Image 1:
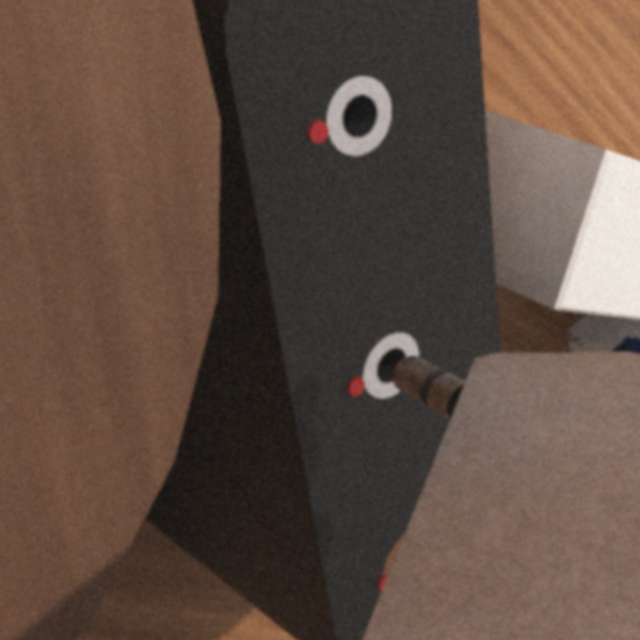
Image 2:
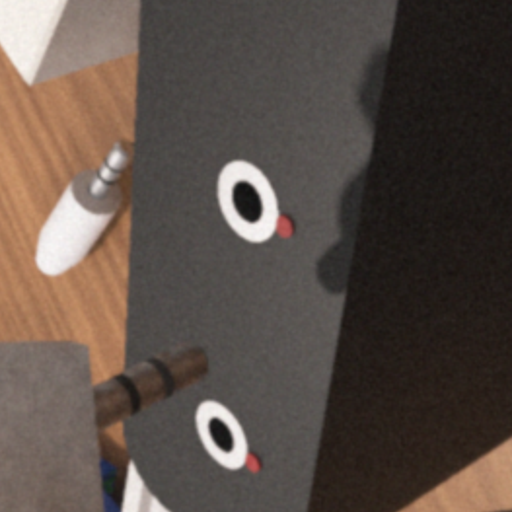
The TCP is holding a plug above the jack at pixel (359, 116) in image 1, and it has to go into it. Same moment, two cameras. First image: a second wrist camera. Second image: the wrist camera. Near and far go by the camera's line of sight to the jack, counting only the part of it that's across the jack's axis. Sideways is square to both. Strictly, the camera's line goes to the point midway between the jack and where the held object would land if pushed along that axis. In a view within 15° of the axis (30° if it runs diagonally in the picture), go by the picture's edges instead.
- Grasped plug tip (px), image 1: [403, 370]
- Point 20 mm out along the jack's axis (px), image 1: [514, 173]
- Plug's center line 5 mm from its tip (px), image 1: [440, 390]
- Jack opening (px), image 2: [221, 434]
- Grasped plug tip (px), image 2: [198, 358]
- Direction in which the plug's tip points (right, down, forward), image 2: [0.80, -0.35, 0.49]
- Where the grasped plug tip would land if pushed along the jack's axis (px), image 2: [293, 311]
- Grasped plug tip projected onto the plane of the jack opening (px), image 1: [327, 329]
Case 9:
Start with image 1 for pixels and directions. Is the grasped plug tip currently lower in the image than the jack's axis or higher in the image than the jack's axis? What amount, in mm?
Lower, 19.8 mm
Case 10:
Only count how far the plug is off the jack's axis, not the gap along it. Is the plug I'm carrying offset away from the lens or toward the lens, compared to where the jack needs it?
It's offset away from the lens.
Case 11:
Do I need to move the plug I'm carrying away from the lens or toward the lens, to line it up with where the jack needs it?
I need to move it toward the lens.
